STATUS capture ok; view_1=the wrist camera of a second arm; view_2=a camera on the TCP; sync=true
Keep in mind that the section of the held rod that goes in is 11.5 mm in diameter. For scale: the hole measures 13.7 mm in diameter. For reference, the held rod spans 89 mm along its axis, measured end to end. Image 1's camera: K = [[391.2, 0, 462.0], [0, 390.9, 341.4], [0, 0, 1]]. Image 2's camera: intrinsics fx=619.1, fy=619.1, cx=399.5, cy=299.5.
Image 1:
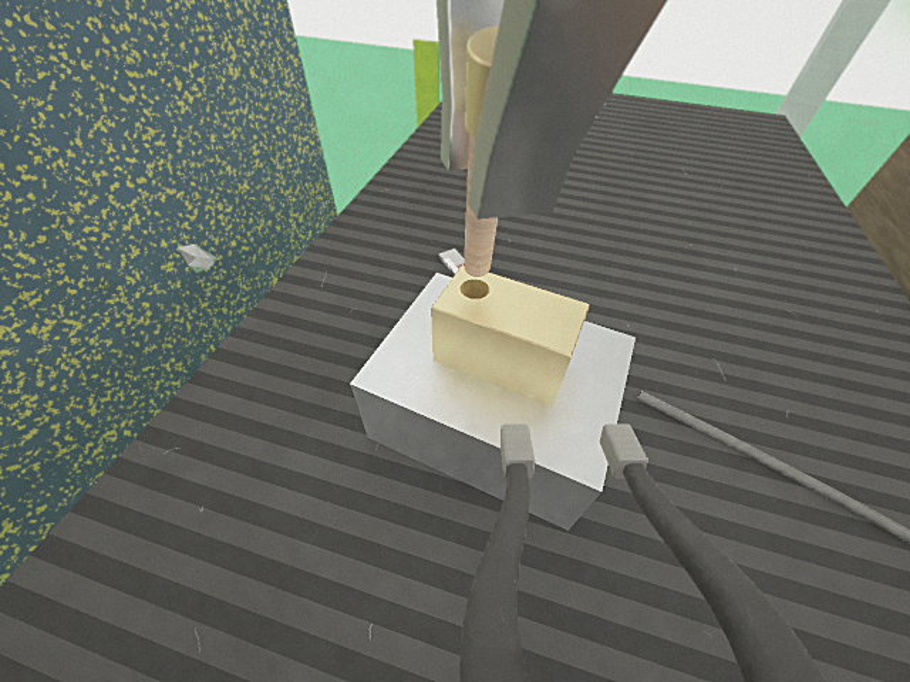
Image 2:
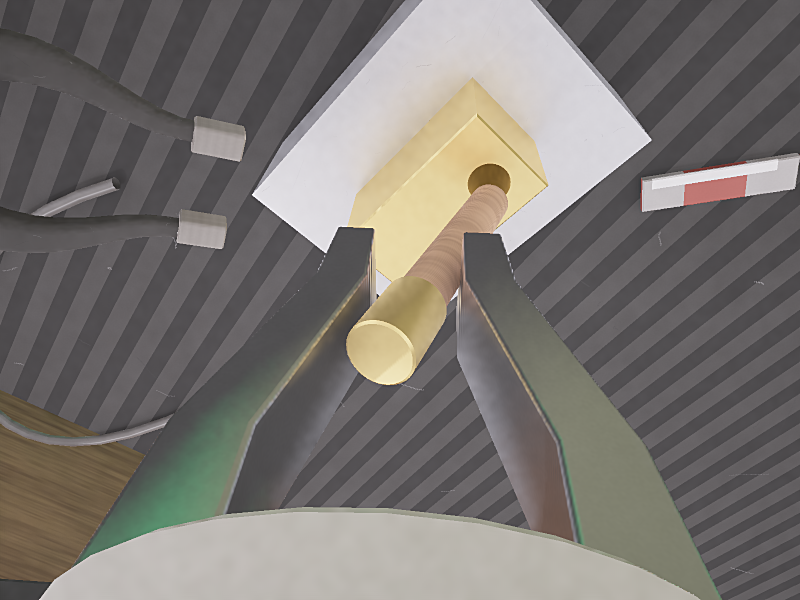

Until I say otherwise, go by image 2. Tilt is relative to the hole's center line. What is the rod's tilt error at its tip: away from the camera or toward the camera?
The tip is off by 10° away from the camera.
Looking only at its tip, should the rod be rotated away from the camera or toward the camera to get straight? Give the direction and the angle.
Toward the camera, 10°
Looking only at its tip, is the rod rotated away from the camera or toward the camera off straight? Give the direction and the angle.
Away from the camera, 10°
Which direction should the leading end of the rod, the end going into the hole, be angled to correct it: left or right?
left
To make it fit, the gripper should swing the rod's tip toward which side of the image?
Left
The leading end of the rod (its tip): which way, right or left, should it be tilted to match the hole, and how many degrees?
Left, 15°
